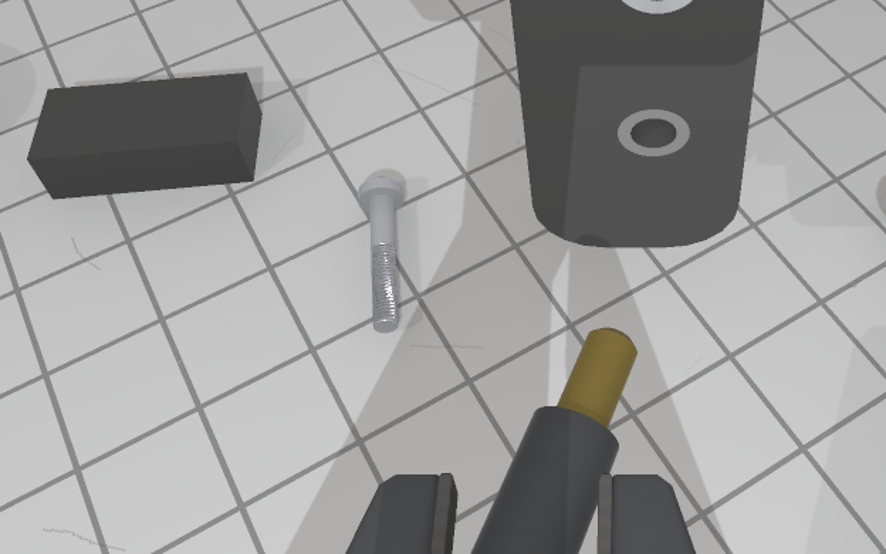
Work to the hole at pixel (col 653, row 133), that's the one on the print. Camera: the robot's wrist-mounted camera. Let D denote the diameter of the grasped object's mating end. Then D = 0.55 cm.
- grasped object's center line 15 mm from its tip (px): [560, 469]
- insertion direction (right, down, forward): [0.00, -0.76, 0.65]
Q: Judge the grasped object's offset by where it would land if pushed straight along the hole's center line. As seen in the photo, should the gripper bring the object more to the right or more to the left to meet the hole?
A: It should bring it more to the right.
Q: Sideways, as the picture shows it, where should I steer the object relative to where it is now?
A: Further right
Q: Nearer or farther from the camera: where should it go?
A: farther
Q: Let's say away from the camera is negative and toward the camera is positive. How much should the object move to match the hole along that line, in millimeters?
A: -8.5 mm
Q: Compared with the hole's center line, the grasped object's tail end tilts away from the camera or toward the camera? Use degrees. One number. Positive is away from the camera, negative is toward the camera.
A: 0
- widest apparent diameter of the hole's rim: 46 px
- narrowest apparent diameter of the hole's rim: 30 px
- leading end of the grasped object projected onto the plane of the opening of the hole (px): [617, 88]
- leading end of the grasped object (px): [615, 338]
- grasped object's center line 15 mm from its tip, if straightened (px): [613, 478]
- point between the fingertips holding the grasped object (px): [527, 482]
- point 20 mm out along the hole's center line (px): [656, 262]
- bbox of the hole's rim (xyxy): [630, 118, 676, 147]
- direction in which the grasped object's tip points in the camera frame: [0.34, -0.71, 0.62]
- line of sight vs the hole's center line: 50°
